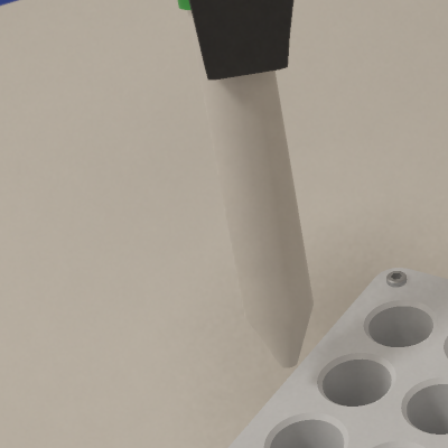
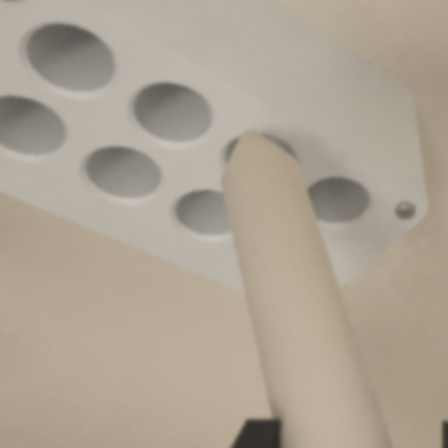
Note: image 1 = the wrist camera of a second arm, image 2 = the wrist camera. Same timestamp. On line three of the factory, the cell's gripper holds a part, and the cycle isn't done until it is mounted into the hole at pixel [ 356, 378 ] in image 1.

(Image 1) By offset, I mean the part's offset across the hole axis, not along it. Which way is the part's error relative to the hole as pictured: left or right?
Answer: Left
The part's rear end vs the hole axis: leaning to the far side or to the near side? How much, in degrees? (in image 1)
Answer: Far side, 14°
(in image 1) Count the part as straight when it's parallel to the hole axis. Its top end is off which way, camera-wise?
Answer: Away from the camera.
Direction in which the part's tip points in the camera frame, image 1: [0.11, 0.95, 0.31]
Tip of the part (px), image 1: x=289, y=363
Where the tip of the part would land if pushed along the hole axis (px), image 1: x=292, y=391
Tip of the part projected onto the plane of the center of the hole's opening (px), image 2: x=252, y=112
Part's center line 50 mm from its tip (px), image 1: x=248, y=133
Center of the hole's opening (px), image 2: x=260, y=163
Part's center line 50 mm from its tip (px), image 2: x=305, y=338
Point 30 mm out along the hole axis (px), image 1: x=345, y=264
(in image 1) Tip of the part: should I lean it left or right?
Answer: Left.
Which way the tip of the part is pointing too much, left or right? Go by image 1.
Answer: It points too much to the right.
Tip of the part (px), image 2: x=249, y=136
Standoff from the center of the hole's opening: 7.6 mm
